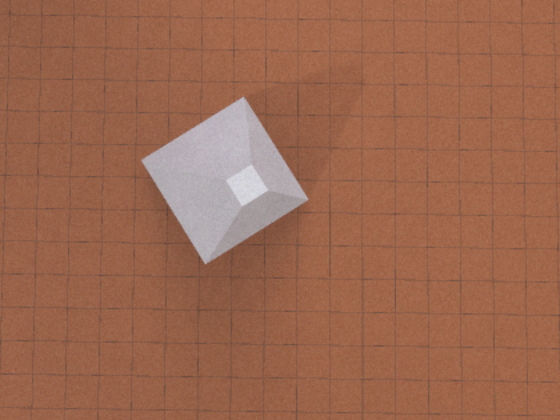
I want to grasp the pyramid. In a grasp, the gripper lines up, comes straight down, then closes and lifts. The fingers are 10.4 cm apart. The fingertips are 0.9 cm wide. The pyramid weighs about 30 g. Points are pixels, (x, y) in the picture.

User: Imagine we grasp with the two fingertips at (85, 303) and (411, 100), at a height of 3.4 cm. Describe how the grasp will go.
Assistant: It's held firmly, and lifts cleanly.
